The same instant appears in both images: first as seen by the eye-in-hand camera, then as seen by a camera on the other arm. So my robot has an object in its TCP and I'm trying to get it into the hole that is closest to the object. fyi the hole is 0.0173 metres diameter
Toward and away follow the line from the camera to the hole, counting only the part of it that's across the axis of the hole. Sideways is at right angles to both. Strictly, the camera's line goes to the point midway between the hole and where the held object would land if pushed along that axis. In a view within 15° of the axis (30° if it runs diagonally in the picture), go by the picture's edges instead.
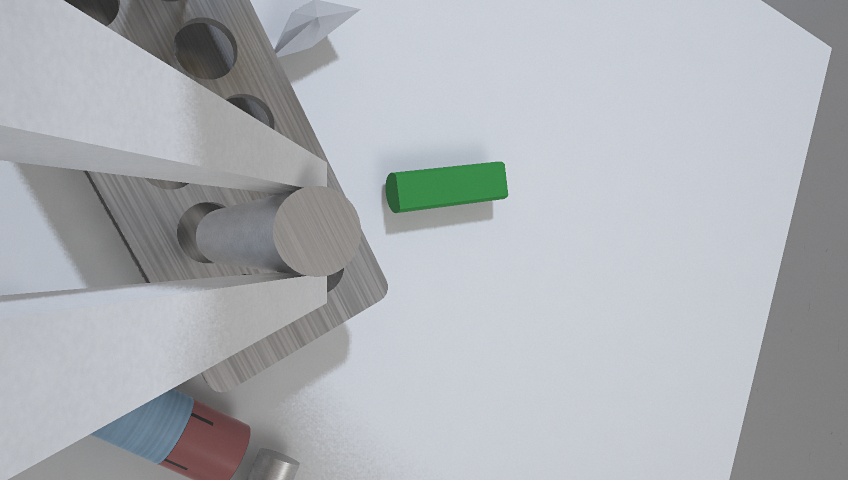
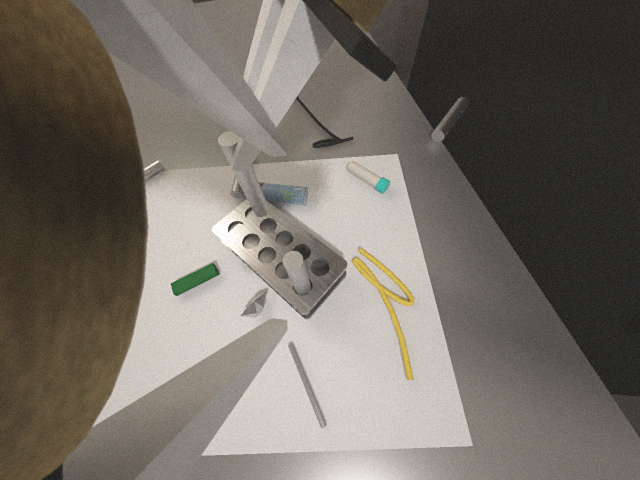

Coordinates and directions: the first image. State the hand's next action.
It's lined up and straight, so guide it straight in.
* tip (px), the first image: (224, 236)
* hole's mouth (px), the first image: (209, 232)
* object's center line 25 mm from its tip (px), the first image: (244, 235)
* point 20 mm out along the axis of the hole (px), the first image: (222, 231)
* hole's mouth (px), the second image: (268, 225)
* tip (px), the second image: (261, 210)
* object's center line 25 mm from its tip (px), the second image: (253, 193)
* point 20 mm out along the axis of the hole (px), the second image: (263, 214)
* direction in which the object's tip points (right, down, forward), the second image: [0.05, 0.46, 0.89]
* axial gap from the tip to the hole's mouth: 24 mm
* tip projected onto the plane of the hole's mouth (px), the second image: (268, 224)
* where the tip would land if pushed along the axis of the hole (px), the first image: (208, 236)
